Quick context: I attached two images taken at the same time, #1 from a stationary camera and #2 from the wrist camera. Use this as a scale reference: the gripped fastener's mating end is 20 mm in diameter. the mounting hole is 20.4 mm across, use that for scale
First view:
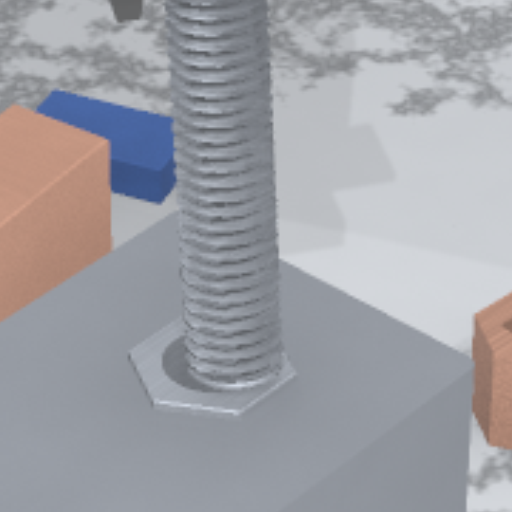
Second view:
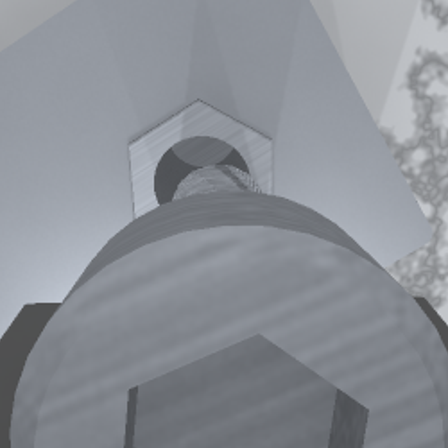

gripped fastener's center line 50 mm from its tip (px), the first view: (223, 143)
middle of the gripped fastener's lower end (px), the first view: (234, 366)

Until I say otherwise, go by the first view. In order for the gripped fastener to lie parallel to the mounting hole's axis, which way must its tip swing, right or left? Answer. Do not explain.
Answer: left

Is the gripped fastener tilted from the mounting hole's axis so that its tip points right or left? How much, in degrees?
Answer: right, 2°
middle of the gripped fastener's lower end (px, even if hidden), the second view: (218, 210)
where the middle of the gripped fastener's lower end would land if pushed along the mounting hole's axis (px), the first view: (234, 373)

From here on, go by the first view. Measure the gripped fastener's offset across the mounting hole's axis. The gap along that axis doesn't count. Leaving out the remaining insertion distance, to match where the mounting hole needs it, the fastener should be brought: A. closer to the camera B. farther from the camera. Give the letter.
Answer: B
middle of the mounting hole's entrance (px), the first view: (212, 360)
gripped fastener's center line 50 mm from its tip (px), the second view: (223, 262)
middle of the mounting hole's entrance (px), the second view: (202, 184)
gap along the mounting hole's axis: 1.7 mm
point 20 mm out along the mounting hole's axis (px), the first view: (211, 280)
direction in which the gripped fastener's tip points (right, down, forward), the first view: [0.07, 0.88, 0.47]

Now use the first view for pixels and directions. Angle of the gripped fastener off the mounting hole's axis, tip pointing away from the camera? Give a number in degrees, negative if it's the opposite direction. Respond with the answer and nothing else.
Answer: -7

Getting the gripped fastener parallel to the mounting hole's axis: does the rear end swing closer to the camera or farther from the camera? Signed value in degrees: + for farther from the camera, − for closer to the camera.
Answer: -7
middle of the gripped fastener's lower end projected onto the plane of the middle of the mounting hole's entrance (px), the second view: (218, 208)
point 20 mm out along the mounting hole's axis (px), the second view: (202, 210)
